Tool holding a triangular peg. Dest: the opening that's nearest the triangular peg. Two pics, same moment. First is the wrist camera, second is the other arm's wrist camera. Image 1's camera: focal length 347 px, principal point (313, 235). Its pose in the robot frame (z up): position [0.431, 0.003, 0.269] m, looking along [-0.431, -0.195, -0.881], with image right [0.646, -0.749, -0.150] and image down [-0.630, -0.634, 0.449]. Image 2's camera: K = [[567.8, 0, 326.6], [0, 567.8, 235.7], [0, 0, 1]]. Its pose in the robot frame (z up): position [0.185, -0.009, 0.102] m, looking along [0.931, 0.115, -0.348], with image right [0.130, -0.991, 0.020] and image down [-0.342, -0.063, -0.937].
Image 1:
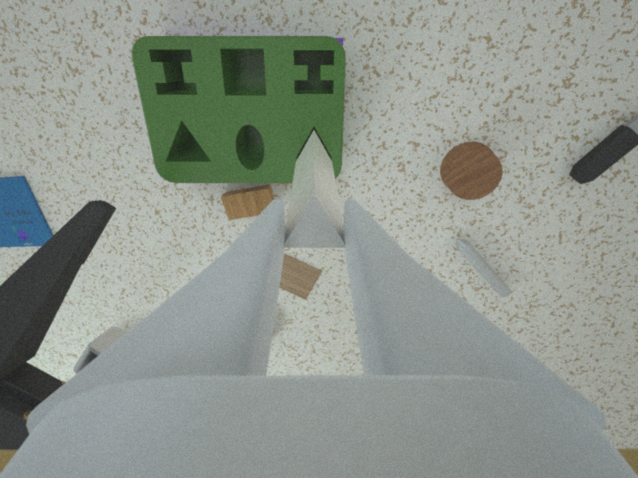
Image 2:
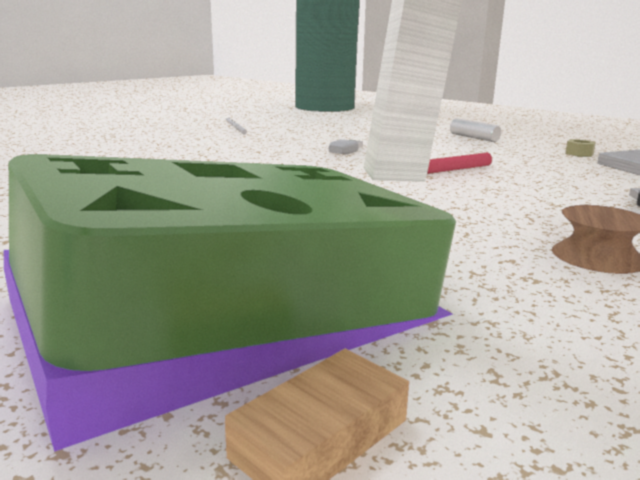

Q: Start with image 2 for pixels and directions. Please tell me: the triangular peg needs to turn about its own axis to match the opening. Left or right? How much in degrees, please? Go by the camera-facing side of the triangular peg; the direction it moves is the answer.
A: 0 degrees
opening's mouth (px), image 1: (314, 148)
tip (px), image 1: (313, 151)
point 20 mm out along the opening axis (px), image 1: (313, 155)
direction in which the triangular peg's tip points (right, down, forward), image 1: [0.00, -0.46, 0.89]
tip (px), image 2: (386, 176)
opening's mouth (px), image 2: (382, 201)
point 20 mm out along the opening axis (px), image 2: (392, 142)
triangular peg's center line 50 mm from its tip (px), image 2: (415, 18)
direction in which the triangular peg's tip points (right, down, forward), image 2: [-0.15, 0.95, 0.27]
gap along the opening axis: 9 mm
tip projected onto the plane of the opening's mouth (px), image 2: (382, 201)
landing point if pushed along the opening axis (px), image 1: (314, 148)
